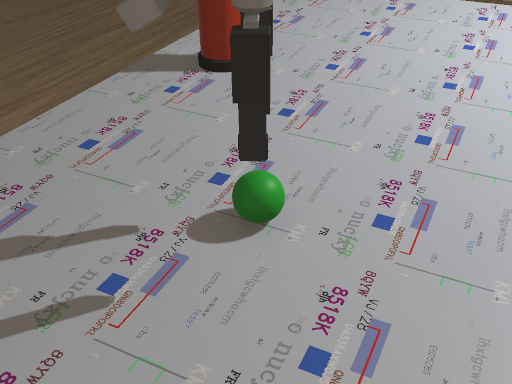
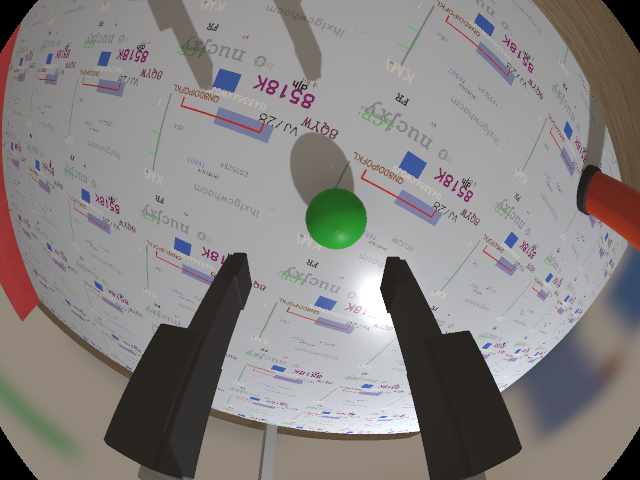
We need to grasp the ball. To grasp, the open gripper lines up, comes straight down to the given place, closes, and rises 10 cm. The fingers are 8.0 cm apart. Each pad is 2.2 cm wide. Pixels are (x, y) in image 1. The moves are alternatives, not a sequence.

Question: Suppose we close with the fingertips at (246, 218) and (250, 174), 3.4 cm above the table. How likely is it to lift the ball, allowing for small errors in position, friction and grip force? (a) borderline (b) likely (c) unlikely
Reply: b

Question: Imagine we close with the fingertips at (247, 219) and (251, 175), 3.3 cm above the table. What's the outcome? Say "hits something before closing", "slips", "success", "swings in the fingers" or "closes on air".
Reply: success

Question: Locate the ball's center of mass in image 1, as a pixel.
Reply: (258, 196)
